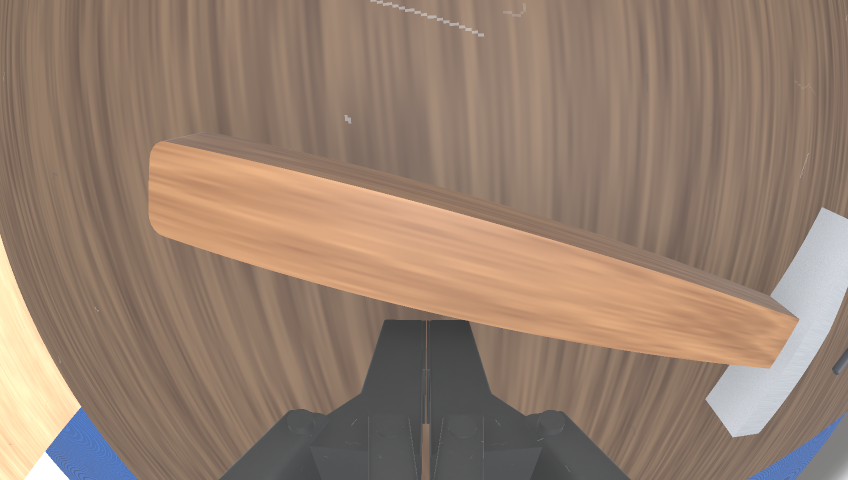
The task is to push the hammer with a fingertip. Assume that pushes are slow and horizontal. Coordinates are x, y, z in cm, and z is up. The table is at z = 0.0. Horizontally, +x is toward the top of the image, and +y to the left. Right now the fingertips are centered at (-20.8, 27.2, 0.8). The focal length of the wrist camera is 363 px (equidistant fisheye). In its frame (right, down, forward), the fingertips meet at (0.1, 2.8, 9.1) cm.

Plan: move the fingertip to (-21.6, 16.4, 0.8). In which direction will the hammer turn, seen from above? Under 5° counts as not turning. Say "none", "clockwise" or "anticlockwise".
clockwise
